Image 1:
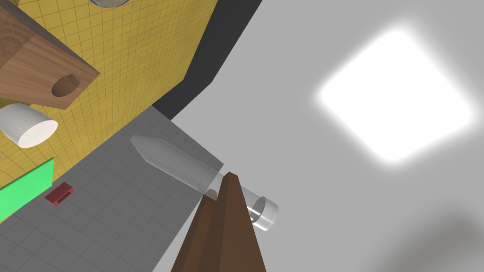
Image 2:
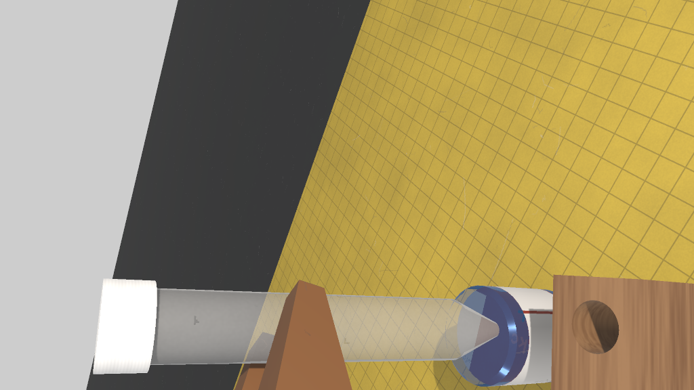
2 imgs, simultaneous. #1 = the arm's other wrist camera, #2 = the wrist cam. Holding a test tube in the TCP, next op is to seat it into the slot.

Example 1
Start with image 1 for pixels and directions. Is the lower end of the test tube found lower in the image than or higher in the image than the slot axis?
lower
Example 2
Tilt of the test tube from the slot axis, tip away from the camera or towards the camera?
away
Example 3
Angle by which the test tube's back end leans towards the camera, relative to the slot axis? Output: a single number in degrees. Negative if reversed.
2
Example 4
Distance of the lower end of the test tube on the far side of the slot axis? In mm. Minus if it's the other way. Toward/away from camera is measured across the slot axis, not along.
-0.7
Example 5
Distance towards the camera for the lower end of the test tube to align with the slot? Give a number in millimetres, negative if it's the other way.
-0.7
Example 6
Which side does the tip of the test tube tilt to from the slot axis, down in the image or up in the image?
down
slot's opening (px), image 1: [66, 85]
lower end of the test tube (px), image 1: [132, 137]
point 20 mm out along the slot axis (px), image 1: [99, 110]
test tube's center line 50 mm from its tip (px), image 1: [209, 181]
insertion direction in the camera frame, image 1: [-0.75, -0.64, -0.16]
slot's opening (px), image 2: [594, 326]
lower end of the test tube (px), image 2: [494, 329]
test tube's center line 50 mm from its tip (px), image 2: [314, 327]
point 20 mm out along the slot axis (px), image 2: [550, 326]
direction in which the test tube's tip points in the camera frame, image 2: [0.91, 0.10, 0.40]
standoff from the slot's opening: 42.6 mm
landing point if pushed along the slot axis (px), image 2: [596, 329]
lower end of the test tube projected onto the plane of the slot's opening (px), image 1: [65, 86]
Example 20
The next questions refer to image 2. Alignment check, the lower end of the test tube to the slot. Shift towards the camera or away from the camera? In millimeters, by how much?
away, 0.4 mm
